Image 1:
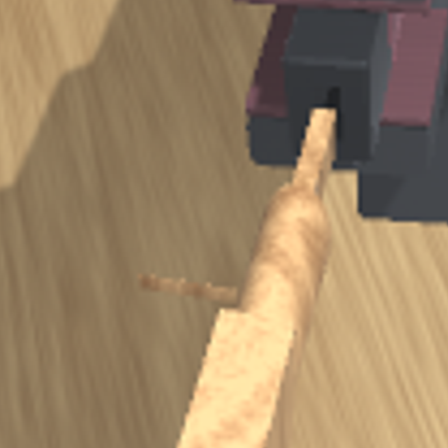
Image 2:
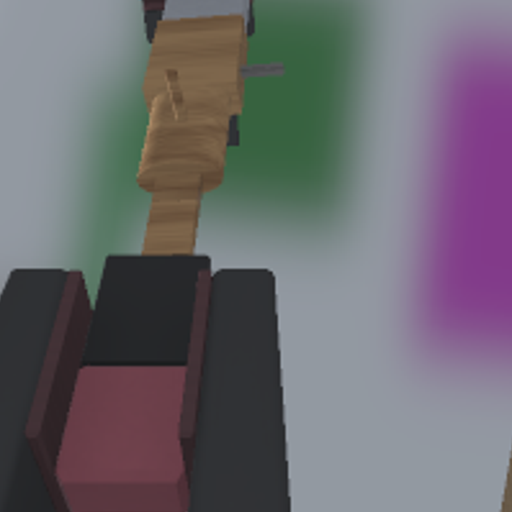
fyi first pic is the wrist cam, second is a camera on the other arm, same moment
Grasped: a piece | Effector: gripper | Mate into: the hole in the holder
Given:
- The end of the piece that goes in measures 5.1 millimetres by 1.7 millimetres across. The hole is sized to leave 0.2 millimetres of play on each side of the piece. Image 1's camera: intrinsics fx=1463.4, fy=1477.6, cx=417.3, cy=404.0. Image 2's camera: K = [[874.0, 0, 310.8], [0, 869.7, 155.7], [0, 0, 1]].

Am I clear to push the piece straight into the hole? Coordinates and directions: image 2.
Not yet. Twist the piece 5° counterclockwise, as seen from its rear end. Then guide it straight in.

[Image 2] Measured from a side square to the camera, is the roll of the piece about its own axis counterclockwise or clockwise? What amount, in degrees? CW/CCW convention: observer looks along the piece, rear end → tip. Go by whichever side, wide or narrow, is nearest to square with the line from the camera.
17° clockwise
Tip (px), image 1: [324, 133]
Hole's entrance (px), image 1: [328, 114]
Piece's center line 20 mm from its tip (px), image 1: [276, 308]
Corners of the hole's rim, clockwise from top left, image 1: [312, 85], [339, 87], [343, 142], [316, 140]
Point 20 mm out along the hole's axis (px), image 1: [286, 285]
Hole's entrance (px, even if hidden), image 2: [161, 275]
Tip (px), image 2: [167, 259]
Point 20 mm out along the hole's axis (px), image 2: [183, 148]
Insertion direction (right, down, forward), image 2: [0.00, 0.66, -0.75]
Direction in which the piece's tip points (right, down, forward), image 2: [0.00, 0.67, -0.74]
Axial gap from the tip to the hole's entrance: 2.1 mm
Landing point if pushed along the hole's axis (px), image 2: [164, 275]
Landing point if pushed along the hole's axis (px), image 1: [328, 116]
